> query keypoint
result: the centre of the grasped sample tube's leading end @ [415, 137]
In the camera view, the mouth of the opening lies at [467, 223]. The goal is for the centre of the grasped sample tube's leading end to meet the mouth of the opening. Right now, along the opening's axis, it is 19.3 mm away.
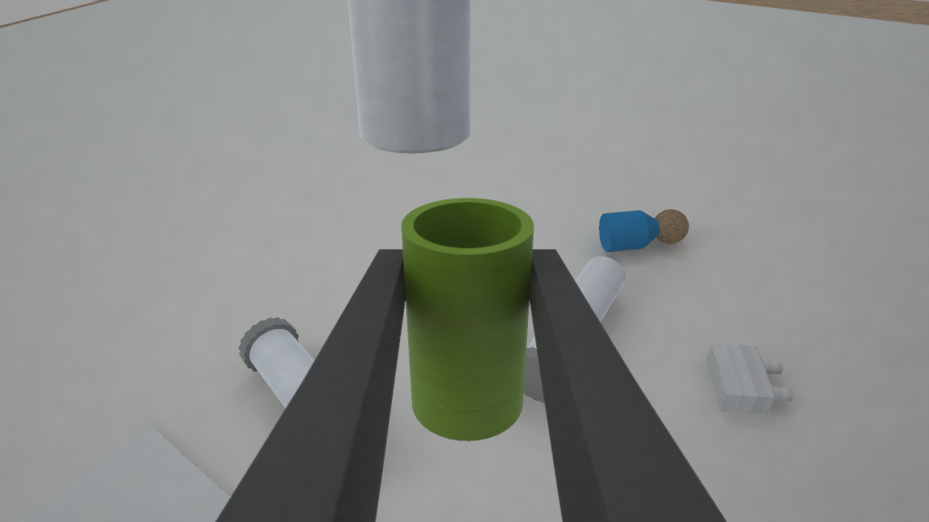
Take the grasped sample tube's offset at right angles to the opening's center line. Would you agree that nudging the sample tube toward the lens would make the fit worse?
No

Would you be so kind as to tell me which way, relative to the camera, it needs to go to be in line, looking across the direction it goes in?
Toward the camera

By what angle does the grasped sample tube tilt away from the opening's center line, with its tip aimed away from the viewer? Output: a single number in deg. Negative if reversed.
0
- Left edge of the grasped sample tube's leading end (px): [366, 138]
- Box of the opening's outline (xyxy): [413, 202, 521, 248]
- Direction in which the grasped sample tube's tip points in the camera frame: [0.00, 0.88, 0.48]
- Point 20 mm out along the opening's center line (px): [467, 141]
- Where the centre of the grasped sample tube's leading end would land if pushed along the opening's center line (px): [419, 214]
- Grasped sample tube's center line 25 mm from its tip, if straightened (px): [410, 20]
